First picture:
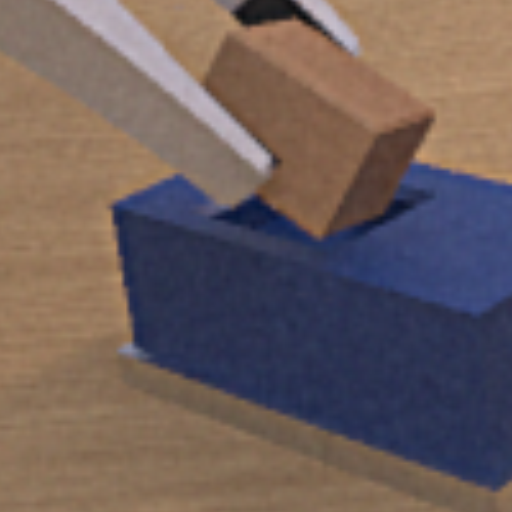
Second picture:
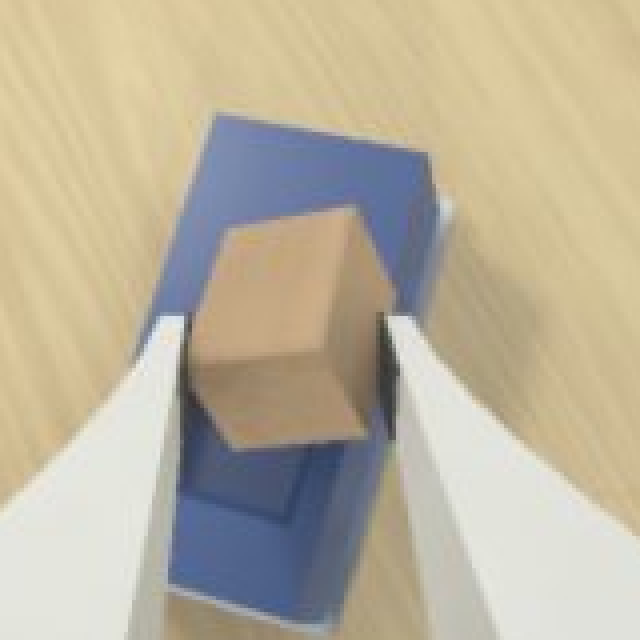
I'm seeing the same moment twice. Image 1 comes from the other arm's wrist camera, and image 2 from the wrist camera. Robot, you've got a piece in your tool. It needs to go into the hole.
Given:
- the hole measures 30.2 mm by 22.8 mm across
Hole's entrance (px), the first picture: (312, 203)
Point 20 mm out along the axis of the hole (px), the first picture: (298, 93)

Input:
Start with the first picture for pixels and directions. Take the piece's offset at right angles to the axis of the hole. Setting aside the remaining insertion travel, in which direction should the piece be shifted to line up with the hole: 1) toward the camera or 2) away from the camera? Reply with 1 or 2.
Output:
2

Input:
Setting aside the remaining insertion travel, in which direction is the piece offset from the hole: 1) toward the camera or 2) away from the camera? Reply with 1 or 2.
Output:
1

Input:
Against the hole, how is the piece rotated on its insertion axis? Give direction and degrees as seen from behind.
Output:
Anticlockwise 14°

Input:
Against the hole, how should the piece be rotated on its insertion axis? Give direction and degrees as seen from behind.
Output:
Clockwise 14°
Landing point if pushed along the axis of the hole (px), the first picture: (287, 240)
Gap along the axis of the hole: 11.0 mm
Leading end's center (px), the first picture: (279, 178)
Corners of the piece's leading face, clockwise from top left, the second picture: (279, 319), (392, 303), (365, 436), (242, 448)
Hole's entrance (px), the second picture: (244, 410)

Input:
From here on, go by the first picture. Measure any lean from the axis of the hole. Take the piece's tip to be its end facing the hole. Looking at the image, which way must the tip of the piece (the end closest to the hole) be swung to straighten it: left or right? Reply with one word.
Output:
right

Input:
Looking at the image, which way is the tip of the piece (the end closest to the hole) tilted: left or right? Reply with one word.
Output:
left
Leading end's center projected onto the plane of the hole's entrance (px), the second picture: (330, 388)
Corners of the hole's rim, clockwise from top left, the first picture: (204, 209), (297, 163), (423, 196), (330, 246)
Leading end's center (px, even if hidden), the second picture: (319, 374)

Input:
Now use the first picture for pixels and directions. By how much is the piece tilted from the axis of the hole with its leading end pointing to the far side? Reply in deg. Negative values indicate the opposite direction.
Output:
+5
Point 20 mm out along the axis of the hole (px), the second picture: (213, 385)
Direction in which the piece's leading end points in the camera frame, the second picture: [0.40, 0.71, 0.58]

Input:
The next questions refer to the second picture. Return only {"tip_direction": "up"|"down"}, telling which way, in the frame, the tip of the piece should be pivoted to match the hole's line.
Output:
{"tip_direction": "up"}

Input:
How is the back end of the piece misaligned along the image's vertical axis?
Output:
Tilted up

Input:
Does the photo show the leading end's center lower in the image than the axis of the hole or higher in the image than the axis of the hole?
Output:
Higher

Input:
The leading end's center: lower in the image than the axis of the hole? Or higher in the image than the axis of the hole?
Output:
Higher
